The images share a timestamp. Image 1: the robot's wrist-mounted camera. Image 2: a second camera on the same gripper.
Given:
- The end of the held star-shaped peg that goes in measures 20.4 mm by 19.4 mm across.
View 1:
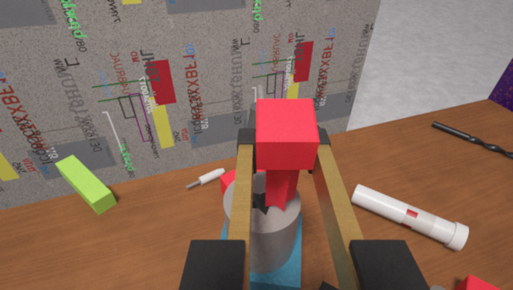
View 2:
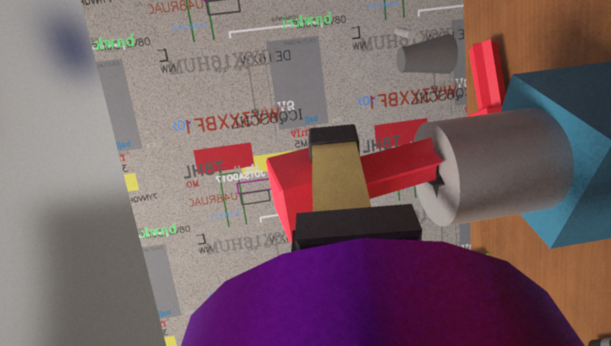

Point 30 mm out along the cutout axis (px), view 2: (374, 185)
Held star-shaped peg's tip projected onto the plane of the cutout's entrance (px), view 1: (278, 200)
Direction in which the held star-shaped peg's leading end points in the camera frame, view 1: [0.00, 0.63, 0.78]
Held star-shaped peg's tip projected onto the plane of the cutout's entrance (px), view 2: (435, 156)

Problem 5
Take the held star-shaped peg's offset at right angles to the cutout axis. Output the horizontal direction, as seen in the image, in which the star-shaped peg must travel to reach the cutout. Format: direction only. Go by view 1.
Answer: left

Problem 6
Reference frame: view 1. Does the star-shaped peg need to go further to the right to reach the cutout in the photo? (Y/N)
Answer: N
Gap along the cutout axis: 2.7 mm

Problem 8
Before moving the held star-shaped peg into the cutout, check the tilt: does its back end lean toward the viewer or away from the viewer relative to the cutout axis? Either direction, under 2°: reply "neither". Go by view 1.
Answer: Toward

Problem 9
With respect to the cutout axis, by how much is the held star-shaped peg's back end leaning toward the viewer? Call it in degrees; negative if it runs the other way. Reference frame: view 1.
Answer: 10.5
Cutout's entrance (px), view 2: (434, 175)
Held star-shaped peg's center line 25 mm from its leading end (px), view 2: (382, 170)
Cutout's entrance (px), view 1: (262, 201)
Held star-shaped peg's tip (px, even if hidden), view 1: (278, 198)

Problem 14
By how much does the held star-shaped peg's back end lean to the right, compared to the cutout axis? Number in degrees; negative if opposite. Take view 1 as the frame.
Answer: -0.3
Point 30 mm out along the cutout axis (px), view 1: (263, 169)

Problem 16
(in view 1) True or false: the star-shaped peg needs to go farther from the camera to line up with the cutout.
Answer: False

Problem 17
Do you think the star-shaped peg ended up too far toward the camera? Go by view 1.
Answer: No
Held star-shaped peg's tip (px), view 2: (430, 157)

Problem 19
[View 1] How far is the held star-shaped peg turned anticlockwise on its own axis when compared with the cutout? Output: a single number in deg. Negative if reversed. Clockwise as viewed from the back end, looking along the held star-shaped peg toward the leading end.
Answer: 7.2

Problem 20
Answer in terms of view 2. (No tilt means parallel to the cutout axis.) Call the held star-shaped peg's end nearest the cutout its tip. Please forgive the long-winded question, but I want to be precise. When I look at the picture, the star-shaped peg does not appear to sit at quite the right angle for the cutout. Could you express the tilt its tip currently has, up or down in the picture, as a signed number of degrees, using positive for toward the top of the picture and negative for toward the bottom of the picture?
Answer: +6.8°

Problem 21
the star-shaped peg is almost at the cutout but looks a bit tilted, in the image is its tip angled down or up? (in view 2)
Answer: its tip is angled up.
